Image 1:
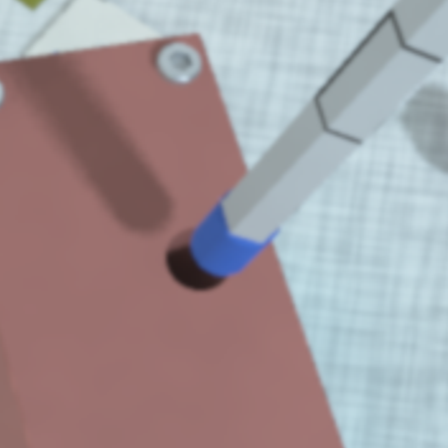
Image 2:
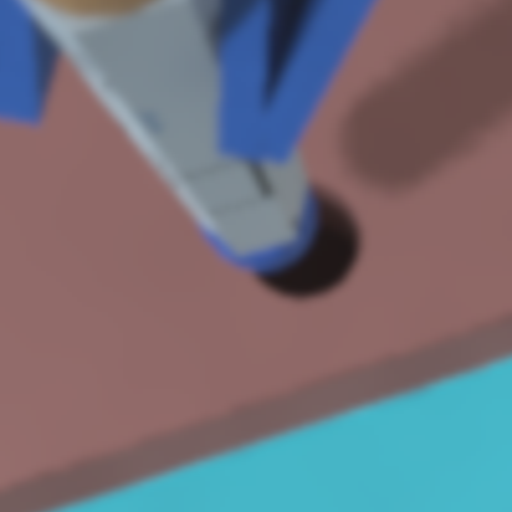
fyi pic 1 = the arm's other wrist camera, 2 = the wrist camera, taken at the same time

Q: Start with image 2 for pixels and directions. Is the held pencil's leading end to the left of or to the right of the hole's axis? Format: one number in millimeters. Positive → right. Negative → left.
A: -3
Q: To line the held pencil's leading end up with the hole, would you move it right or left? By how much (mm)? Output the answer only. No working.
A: Right, 3 mm
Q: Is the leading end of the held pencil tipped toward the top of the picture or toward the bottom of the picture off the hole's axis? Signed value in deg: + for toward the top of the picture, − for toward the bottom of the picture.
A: 2
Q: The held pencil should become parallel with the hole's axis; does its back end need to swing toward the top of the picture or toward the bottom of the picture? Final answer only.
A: Up
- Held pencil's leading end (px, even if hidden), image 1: [220, 248]
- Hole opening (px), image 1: [199, 258]
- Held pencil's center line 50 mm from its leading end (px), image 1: [368, 88]
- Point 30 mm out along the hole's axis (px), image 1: [265, 179]
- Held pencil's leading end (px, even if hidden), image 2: [260, 216]
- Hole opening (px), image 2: [301, 239]
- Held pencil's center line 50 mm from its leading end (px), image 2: [217, 136]
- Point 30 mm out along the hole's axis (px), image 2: [284, 189]
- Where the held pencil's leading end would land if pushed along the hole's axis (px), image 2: [268, 234]
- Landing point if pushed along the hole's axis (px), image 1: [196, 276]
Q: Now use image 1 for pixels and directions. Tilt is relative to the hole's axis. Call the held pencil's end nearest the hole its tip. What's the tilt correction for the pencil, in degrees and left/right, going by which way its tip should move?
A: 2° right
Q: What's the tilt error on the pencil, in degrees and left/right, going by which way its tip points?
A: 2° left
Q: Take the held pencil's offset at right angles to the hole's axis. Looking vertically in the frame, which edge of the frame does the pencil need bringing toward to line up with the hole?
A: The top edge
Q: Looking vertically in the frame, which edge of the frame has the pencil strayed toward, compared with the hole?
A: The bottom edge
